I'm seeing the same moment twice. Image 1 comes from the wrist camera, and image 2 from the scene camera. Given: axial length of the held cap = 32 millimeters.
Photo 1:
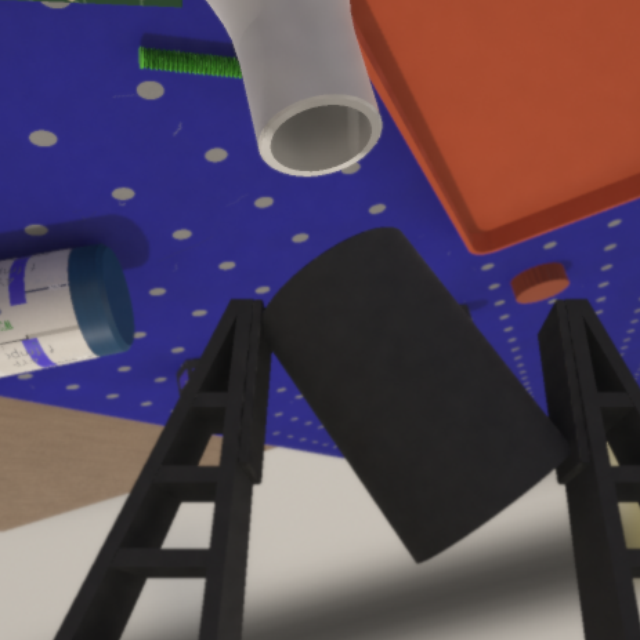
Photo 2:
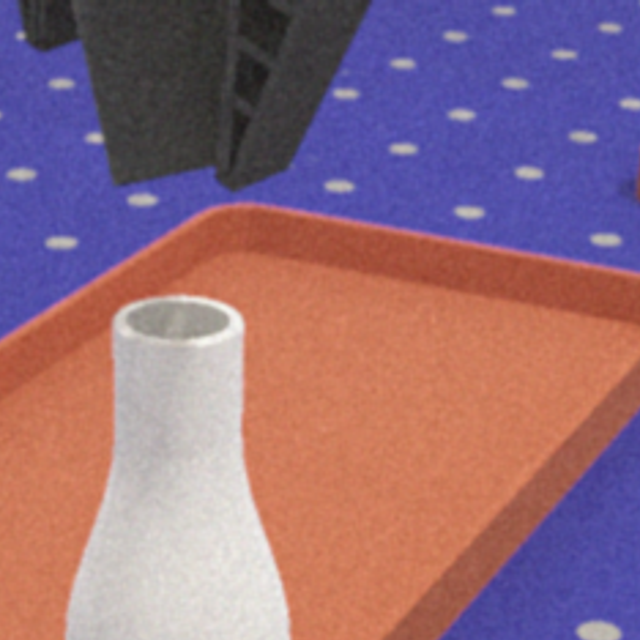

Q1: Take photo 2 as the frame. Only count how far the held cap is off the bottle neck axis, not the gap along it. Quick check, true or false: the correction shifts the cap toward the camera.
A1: False

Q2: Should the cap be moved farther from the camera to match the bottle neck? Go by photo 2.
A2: Yes

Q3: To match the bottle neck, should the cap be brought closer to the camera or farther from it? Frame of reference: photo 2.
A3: Farther

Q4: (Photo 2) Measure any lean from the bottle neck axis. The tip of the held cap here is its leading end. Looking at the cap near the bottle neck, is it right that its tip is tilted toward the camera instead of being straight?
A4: Yes

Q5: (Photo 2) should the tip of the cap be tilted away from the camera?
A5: yes

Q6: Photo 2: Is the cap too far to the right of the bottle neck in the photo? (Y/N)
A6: Y

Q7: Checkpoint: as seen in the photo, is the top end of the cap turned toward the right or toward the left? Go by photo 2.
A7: left
